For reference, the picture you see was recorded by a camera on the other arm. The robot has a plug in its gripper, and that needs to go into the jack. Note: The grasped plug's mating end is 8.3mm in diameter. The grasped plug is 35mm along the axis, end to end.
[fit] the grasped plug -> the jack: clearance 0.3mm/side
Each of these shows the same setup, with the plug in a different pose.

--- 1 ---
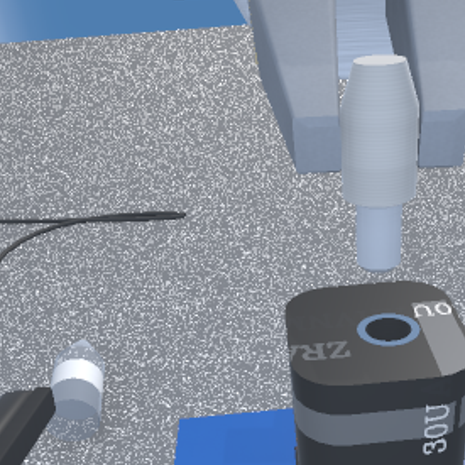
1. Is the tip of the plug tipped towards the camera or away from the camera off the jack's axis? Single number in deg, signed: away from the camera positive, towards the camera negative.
0
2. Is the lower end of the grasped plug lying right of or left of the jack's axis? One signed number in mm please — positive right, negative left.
-2.0
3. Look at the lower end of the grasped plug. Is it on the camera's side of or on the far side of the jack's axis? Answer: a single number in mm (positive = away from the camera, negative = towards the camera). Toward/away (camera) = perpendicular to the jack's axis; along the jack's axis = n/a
4.7
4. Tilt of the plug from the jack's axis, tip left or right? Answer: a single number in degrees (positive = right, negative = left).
0

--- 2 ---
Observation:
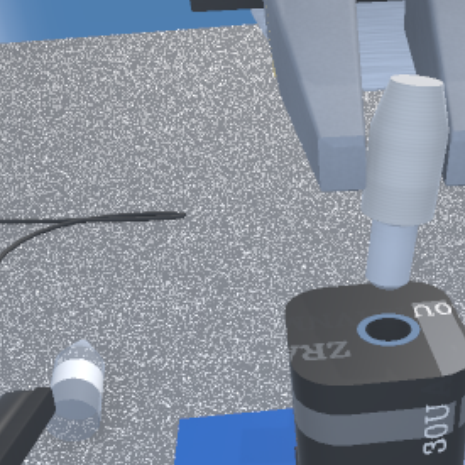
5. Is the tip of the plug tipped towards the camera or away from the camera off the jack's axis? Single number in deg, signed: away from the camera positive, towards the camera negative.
-1
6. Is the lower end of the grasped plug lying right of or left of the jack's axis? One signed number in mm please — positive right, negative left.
-0.5
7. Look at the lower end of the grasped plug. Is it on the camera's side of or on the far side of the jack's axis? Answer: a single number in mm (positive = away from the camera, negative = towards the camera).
3.4
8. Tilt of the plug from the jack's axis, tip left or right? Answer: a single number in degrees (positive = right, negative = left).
-7

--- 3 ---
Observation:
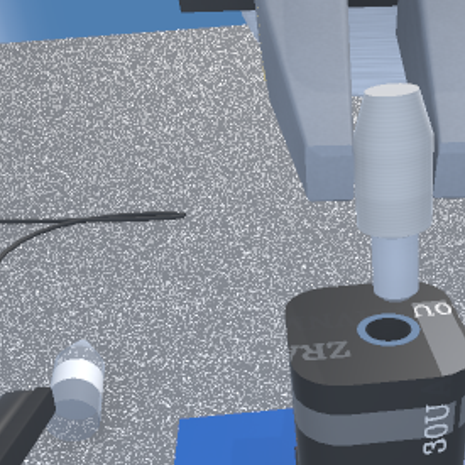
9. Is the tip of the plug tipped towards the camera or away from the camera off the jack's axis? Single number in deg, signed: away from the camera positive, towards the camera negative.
0
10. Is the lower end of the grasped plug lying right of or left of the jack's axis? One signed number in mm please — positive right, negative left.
1.3
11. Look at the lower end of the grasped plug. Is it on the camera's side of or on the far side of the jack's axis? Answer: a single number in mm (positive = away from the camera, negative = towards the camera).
-0.2
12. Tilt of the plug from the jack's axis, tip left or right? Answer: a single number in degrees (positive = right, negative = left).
2

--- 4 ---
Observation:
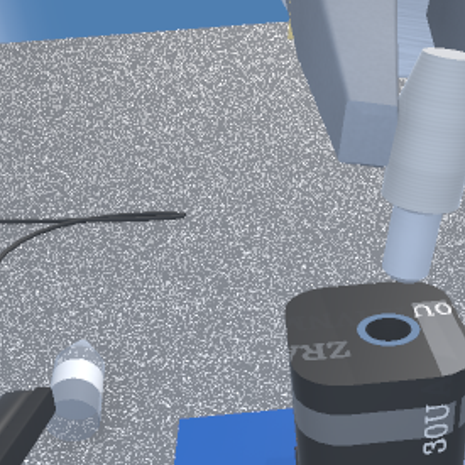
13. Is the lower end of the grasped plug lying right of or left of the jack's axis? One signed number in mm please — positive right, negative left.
2.6
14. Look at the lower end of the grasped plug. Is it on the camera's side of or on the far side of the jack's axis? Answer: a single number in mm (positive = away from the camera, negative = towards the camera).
-3.8
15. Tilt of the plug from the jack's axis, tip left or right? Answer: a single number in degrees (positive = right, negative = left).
-9

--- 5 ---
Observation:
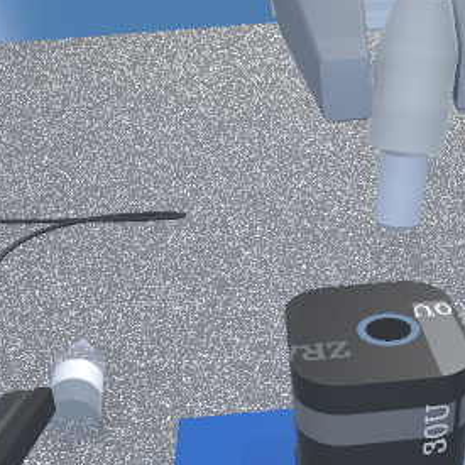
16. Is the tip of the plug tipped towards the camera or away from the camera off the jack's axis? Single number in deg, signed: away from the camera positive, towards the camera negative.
-6
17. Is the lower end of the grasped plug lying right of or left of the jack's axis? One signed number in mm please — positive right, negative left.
1.0
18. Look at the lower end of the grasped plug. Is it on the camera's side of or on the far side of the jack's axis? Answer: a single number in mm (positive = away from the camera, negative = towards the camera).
3.1
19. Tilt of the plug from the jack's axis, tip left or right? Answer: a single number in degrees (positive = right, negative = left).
-6
